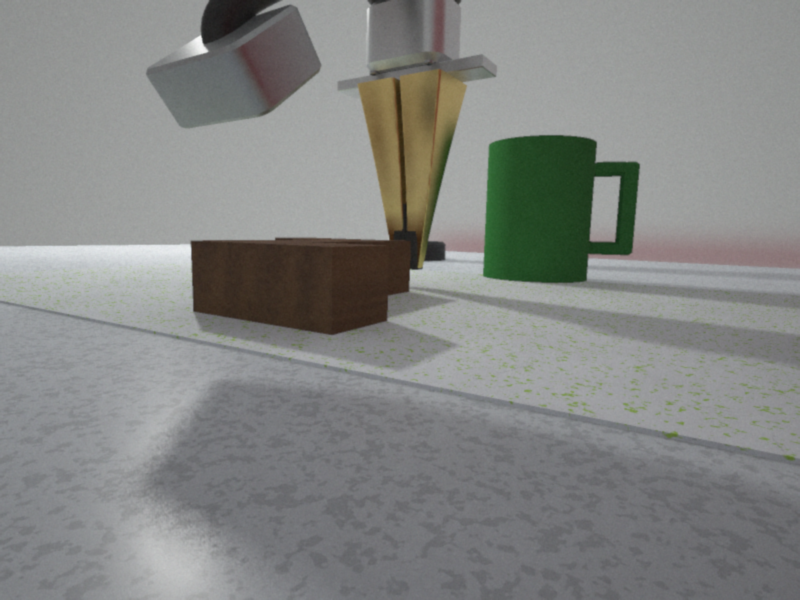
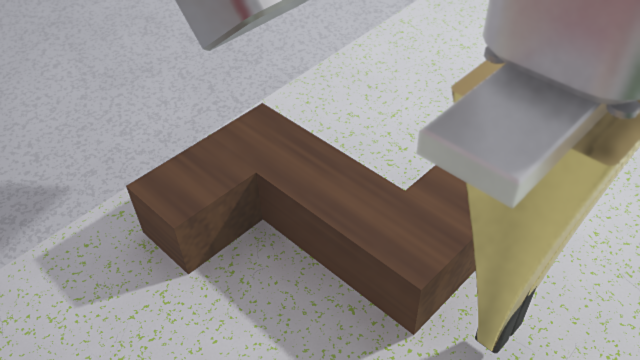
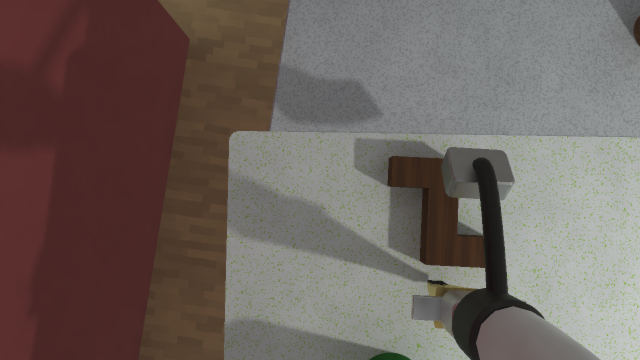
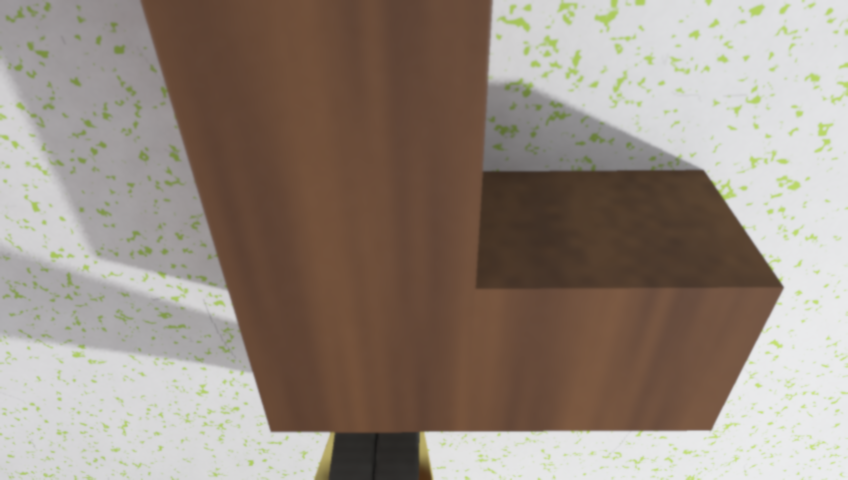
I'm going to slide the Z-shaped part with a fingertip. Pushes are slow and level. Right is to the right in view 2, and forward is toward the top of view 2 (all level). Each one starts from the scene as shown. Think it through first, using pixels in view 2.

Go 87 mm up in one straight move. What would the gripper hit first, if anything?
Path of the gripper's tip: (498, 330) to (574, 114)
Height above the table: 10 mm to 97 mm
Nothing is in the way.
Answer: Nothing

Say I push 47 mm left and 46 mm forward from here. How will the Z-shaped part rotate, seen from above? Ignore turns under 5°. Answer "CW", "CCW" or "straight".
Center of mass: (329, 205)
Path: (498, 330) to (345, 224)
Looking along the push, its line passes 1 mm left of the center of mass.
That leaves almost no lever to turn it.
Answer: straight
